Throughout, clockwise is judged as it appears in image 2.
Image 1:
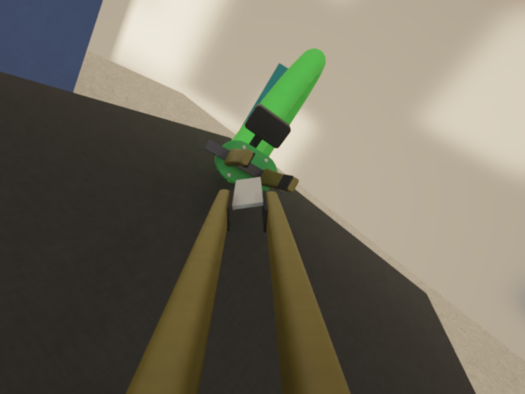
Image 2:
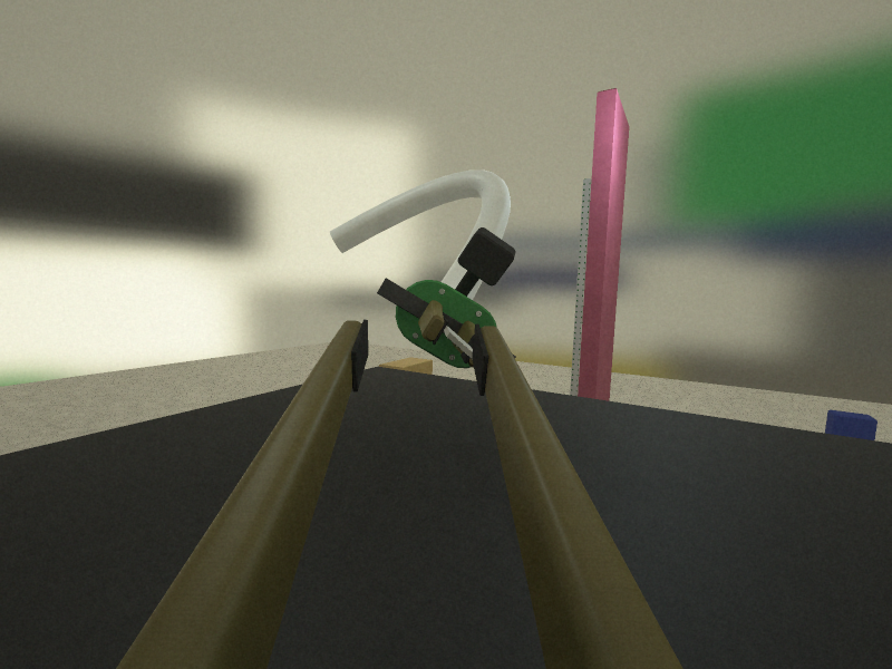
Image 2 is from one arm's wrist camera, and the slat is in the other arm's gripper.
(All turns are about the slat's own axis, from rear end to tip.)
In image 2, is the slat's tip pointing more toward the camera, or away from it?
Toward

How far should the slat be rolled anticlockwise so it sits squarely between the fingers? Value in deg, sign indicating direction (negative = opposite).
11

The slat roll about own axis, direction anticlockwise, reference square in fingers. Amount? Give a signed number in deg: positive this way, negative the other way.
-11
